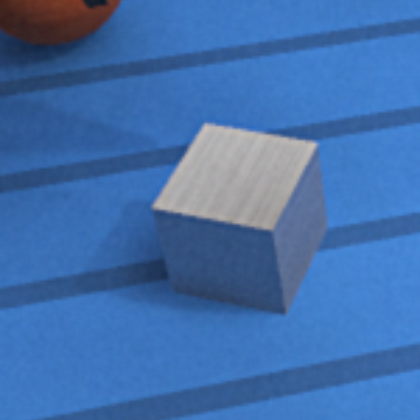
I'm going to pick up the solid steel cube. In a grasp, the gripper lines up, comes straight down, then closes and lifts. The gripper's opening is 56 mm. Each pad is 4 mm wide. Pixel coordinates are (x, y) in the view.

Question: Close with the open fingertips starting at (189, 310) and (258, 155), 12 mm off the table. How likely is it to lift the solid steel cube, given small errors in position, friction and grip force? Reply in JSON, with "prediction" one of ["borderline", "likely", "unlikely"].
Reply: {"prediction": "likely"}
